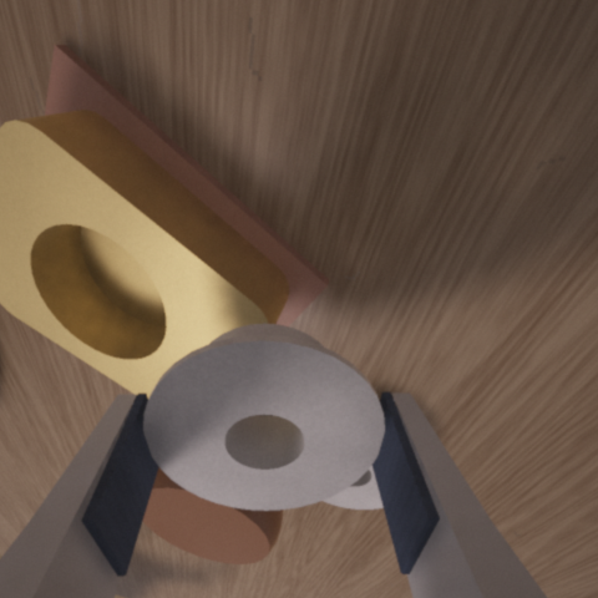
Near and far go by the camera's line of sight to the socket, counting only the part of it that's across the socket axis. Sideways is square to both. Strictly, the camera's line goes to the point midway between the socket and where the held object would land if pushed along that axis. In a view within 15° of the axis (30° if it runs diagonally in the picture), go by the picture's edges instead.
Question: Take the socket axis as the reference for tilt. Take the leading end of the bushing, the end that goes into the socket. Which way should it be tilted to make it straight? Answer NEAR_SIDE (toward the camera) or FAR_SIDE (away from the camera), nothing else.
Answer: NEAR_SIDE
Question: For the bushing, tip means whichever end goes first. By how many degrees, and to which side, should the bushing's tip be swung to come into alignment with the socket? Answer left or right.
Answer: 9 degrees, right
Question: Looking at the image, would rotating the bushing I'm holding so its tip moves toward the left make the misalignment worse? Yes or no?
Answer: Yes
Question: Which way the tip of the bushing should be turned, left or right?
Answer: It should be turned to the right.
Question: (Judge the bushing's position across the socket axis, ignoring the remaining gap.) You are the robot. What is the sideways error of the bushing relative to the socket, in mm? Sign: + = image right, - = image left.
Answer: +46 mm
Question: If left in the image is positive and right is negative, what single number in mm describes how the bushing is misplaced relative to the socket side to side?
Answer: -46 mm
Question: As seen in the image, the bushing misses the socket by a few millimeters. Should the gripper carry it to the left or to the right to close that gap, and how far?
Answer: To the left, 46 mm
